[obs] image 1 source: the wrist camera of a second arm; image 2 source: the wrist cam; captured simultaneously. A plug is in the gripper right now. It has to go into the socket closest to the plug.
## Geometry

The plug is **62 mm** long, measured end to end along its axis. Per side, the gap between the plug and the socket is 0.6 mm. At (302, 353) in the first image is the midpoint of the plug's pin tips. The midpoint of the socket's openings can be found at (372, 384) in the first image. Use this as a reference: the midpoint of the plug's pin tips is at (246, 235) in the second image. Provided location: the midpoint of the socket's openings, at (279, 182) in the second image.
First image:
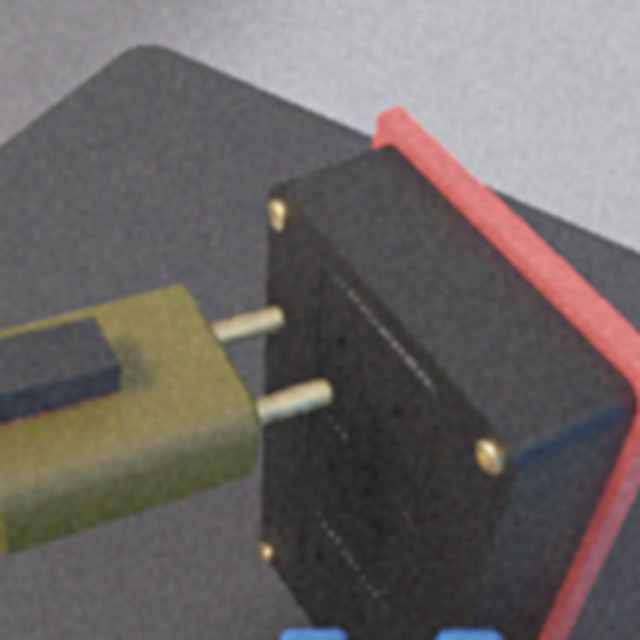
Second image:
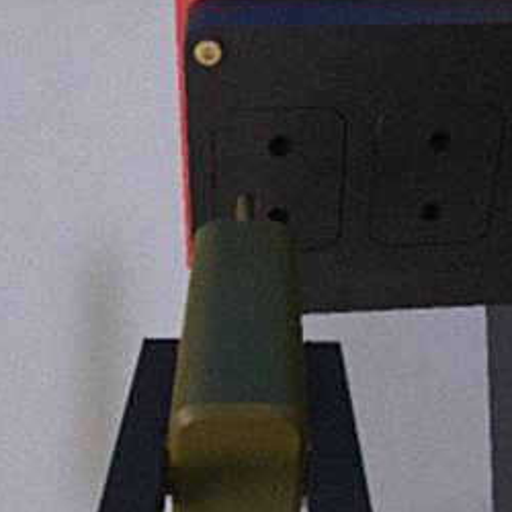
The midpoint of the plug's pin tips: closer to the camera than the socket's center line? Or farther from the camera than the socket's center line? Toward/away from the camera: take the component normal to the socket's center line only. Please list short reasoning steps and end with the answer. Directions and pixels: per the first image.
The first image: leading end at (302, 353), socket at (372, 384)
The second image: leading end at (246, 235), socket at (279, 182)
Let g be the gap along the axis, d the offset away from the first image's camera, and s the offset downward in the first image
s ≈ -10.3 mm
In the first image it looks 9.2 mm out along the axis: 0.91 g + 0.42 d + 0.01 s = 9.2
In the second image it looks -9.4 mm across the axis (right is positive): 0.7 d + 0.71 s = -9.4
Solving: g = 11.6 mm, d = -3.0 mm
Final answer: Closer
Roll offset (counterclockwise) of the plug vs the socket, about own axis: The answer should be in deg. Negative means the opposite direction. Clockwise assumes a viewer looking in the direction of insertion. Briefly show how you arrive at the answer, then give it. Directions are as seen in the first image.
Across its leading end, its midline runs from (274, 310) to (332, 399)
Matched to the socket, that would run from (274, 311) to (332, 398)
So it's rolled about 2° clockwise
Final answer: -2
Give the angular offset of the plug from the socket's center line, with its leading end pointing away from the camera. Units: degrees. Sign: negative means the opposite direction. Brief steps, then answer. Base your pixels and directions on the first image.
If it were straight, the plug would be seen about 68° from end-on
It's seen about 67° from end-on
Its tail end leans 68 - 67 = 1° closer to the camera, so its leading end points farther from the camera
Final answer: 1
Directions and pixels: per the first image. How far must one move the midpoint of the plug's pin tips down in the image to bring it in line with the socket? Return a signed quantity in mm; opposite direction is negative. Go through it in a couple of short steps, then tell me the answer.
Leading end at (302, 353), socket at (372, 384)
Gap along the axis ≈ 11.6 mm
Pushed straight in, it lands at (356, 330)
Its miss has a component of 55.9 px up in the image
Scale that way ≈ 5.42 px/mm
Offset = 55.9 / 5.42 = 10.3 mm
Final answer: 10.3
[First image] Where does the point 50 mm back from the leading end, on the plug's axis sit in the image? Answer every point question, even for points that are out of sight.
(34, 432)
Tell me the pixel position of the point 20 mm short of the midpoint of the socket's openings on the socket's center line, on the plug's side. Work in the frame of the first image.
(281, 425)
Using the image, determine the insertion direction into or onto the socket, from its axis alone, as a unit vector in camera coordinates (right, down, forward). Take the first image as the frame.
[0.85, -0.40, 0.33]
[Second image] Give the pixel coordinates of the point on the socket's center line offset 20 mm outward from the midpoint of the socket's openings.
(287, 228)
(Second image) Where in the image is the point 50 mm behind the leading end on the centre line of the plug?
(239, 423)
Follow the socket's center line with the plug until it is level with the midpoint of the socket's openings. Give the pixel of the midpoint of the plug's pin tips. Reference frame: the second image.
(244, 208)
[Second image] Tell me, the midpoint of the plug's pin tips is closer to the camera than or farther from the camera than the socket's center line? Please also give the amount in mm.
Farther, 5.7 mm
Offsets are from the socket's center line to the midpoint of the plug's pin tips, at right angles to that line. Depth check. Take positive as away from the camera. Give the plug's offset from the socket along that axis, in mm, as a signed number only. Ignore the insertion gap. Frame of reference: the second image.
+5.7
